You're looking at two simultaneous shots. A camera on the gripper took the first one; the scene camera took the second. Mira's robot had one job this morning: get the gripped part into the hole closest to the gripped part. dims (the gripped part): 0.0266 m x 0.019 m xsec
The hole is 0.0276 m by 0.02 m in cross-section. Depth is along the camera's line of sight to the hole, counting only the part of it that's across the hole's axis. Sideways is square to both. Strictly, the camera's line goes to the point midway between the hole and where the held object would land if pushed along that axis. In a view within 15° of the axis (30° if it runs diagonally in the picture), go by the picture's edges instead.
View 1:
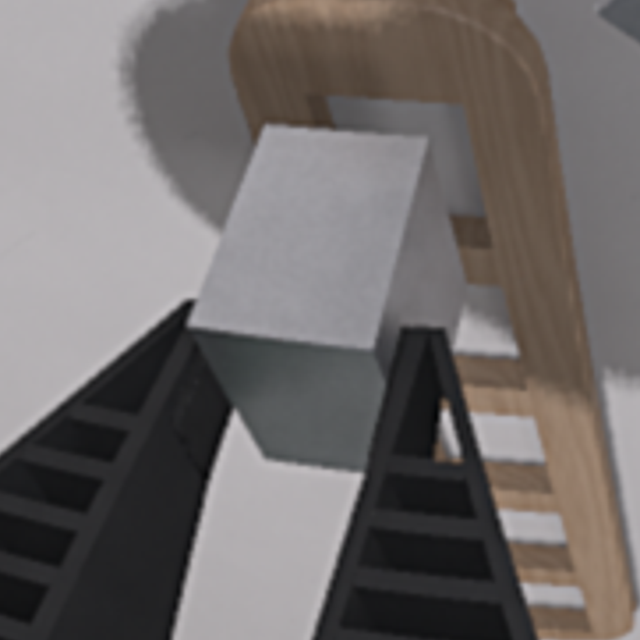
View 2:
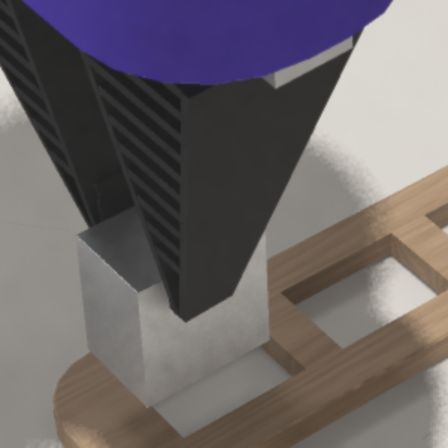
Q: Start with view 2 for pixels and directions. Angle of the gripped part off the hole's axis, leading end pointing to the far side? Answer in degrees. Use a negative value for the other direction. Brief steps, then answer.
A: Leading end at [179, 344]
10 mm back along its center line: [176, 304]
If it were straight, that would be at [176, 304]
The difference has a component of 0.0 px to the far side
At about 3.85 px/mm, that's 0.0 / 3.85 = 0.0 mm
Its tail end leans asin(0.0 / 10) = 0° that way
Answer: 0

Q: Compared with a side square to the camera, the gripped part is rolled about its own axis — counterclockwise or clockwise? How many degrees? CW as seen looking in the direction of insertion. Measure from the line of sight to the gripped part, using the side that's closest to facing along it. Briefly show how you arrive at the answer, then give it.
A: Across its leading end, its midline runs from [117, 378] to [238, 312]
Square to the camera, that would run from [104, 351] to [252, 337]
So it's rolled about 32° counterclockwise
Answer: 32° counterclockwise

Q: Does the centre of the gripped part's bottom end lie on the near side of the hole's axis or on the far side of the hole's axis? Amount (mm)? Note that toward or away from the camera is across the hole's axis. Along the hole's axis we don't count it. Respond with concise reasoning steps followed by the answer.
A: View 2: leading end at [179, 344], hole at [214, 372]
View 1: leading end at [369, 210], hole at [402, 176]
Let g be the gap along the axis, d the offset away from view 2's camera, and s the offset to the right in view 2
s ≈ -6.1 mm
In view 2 it looks 5.5 mm out along the axis: 0.71 g + 0.71 d + 0.01 s = 5.5
In view 1 it looks -2.6 mm across the axis (right is positive): 0.98 d - 0.2 s = -2.6
Solving: g = 11.7 mm, d = -3.9 mm
Answer: 3.9 mm to the near side
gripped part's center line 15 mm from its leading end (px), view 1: [340, 313]
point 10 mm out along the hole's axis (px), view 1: [385, 237]
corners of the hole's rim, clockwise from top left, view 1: [304, 93], [463, 104], [493, 249], [350, 237]
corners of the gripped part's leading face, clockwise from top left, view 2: [87, 349], [208, 285], [269, 340], [147, 408]
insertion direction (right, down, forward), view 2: [-0.04, 0.80, 0.60]
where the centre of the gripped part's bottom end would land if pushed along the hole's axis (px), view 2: [182, 390]
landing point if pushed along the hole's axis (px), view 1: [391, 137]
